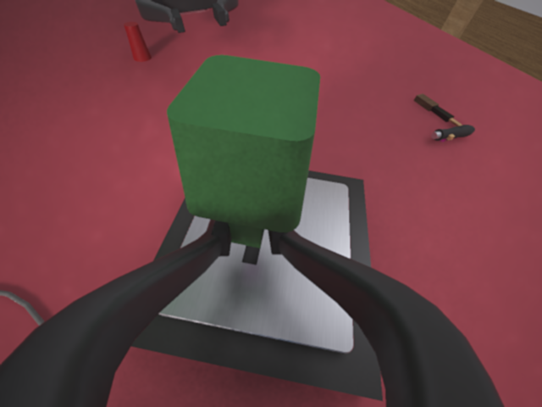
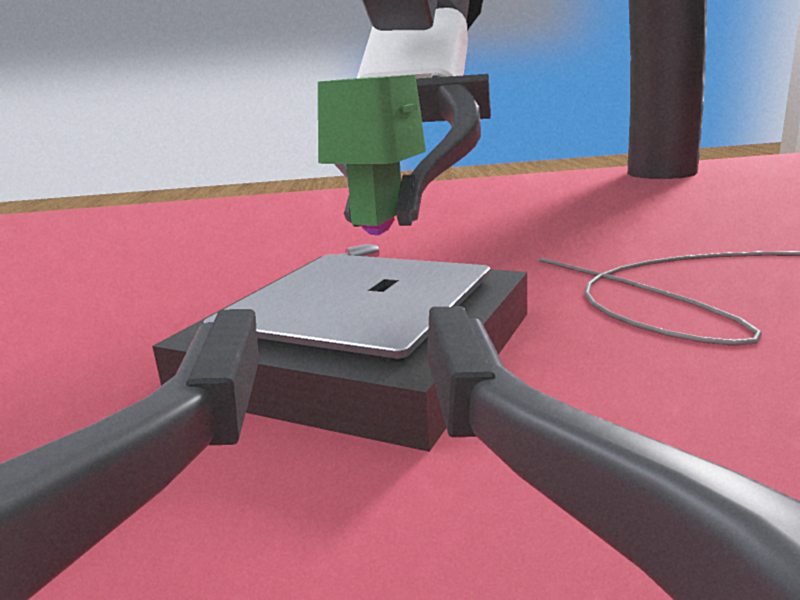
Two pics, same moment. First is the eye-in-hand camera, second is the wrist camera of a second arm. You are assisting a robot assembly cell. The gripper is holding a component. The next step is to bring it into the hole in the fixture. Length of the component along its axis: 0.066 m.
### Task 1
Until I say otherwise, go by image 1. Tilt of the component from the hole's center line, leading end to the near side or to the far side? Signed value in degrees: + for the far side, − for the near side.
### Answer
0

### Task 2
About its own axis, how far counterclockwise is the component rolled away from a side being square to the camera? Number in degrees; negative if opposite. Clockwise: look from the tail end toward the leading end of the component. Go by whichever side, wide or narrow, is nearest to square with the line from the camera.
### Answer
-13

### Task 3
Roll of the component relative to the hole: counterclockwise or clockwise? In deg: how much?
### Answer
0°

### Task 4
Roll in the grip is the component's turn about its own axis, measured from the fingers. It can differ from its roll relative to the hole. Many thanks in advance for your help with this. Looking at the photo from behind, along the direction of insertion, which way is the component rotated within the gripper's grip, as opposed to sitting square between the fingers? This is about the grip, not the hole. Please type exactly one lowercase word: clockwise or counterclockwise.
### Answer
clockwise

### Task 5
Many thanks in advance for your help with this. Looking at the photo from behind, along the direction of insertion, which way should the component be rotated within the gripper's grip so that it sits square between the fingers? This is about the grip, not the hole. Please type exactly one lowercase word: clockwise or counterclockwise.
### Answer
counterclockwise

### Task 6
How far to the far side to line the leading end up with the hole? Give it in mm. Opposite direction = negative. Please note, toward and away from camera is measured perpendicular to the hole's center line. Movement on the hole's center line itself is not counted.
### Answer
0.1

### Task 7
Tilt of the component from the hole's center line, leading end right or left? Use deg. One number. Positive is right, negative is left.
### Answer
0
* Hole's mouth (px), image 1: (252, 249)
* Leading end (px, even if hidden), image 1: (252, 226)
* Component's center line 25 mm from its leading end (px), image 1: (252, 193)
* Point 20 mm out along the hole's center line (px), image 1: (252, 231)
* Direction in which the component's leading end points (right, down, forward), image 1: [-0.06, 0.59, 0.81]
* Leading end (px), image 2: (379, 232)
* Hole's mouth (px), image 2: (383, 285)
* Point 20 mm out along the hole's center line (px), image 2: (380, 243)
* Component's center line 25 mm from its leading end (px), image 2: (374, 176)
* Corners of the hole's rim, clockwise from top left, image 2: (366, 290), (383, 278), (399, 280), (383, 292)
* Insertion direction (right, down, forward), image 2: [0.07, 0.94, 0.35]
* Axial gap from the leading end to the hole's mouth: 25.1 mm
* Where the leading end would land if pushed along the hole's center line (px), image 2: (383, 285)
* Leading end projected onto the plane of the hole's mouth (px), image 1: (252, 249)
